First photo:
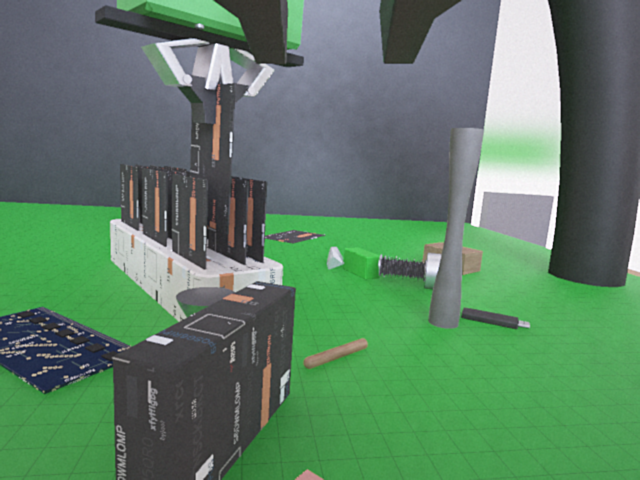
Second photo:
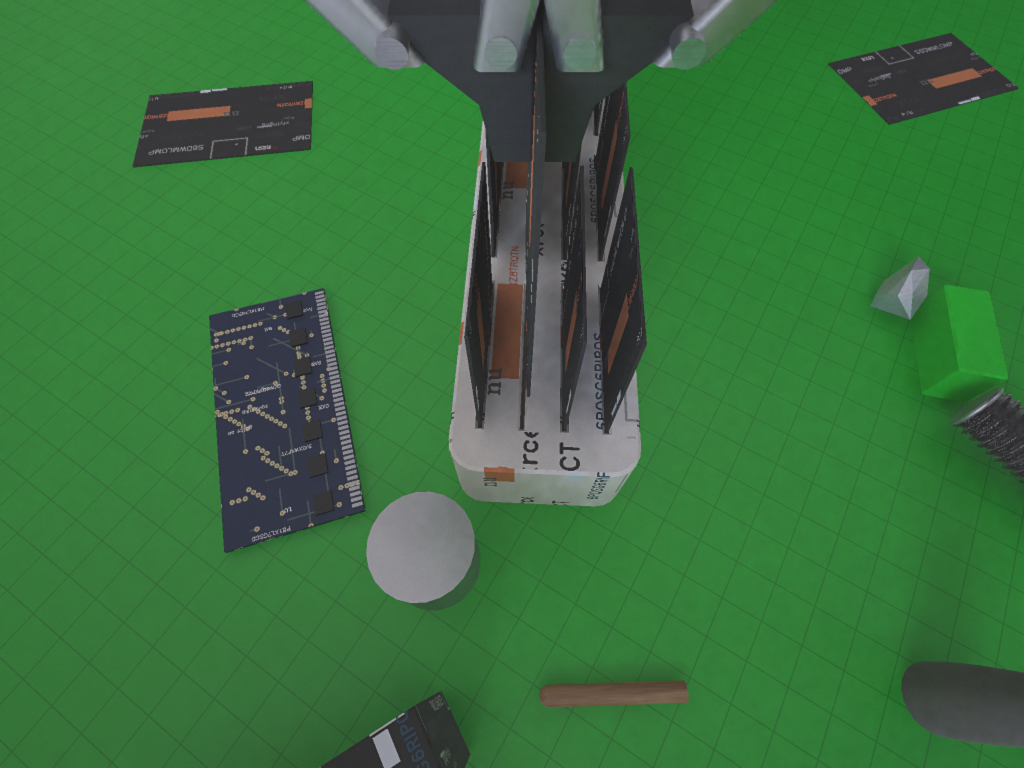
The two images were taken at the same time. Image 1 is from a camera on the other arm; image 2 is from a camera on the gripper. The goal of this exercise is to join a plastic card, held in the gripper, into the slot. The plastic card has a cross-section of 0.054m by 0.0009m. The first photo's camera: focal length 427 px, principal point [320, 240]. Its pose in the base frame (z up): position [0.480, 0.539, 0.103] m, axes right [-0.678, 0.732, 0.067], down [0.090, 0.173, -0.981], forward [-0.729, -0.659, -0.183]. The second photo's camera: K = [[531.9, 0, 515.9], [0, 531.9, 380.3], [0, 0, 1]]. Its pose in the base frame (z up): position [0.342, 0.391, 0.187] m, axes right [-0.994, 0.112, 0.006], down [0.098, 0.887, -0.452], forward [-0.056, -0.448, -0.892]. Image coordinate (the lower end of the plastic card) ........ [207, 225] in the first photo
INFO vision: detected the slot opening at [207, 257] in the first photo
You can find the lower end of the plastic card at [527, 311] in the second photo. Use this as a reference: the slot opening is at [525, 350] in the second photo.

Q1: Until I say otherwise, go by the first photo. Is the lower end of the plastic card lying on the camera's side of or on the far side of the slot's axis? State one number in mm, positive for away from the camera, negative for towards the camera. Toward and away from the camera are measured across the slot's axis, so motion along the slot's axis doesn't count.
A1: +1
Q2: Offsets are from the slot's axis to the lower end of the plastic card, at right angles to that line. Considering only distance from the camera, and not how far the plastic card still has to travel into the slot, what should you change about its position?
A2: Move it closer to the camera
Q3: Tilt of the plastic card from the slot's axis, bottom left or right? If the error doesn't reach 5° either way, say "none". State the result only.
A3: none
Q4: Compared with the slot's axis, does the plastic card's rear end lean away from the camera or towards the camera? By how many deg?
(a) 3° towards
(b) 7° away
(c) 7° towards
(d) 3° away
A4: a
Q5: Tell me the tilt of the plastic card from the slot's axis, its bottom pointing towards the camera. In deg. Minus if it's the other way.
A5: -3
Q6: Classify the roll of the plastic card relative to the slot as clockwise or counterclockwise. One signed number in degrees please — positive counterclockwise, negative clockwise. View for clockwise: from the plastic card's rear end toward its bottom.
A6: +2
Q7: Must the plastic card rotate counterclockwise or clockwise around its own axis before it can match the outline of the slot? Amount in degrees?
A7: Clockwise, 2°
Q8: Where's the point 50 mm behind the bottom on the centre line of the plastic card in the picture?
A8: [210, 145]
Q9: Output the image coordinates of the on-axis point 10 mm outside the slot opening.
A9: [207, 242]
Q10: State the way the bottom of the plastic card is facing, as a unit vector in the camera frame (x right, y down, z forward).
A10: [-0.09, 0.97, 0.22]
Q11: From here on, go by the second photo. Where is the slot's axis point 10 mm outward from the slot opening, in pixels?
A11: [525, 334]
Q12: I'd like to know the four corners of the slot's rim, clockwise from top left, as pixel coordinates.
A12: [525, 285], [529, 285], [524, 425], [519, 425]
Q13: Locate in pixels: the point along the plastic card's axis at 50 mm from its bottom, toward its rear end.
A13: [532, 184]
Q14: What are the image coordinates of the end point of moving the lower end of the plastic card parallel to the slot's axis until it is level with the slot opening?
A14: [526, 347]
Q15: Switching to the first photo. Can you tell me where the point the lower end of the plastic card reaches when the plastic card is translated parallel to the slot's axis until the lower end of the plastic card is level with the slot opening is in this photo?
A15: [206, 256]
